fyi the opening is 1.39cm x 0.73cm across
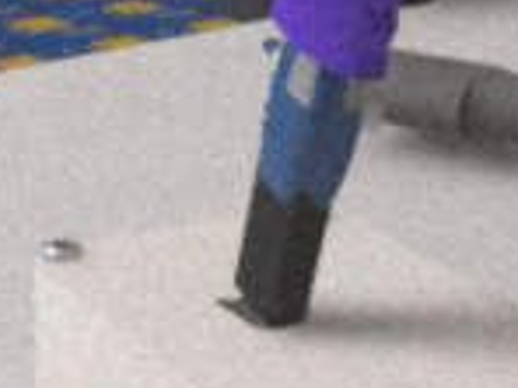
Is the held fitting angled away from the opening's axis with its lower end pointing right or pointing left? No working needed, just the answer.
Left
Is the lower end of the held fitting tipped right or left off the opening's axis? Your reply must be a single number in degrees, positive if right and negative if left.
-9.1
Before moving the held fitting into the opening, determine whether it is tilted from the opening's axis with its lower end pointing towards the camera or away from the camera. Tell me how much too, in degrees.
Away, 9.8°
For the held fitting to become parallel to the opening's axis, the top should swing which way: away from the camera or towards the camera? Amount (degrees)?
Away, 9.8°
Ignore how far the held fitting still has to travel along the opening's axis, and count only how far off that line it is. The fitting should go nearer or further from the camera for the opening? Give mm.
Further, 2.6 mm.
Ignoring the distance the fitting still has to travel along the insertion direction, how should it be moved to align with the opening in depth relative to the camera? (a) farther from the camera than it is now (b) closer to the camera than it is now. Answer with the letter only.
a
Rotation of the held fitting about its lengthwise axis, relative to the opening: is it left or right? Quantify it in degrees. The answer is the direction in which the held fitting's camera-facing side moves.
Left, 5.5°
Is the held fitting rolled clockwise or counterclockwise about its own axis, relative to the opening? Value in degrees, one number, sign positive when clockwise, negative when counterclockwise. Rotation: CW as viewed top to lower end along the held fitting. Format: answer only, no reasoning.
5.5
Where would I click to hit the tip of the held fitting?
[270, 305]
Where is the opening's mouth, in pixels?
[258, 312]
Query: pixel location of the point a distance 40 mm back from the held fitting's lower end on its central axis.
[328, 38]
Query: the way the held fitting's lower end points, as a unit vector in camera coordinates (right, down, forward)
[-0.15, 0.85, 0.50]
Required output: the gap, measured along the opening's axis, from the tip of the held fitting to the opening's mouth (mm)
2.0 mm
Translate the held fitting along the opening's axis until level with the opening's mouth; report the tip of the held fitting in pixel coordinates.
[270, 318]
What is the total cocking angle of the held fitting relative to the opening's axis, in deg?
13.3°
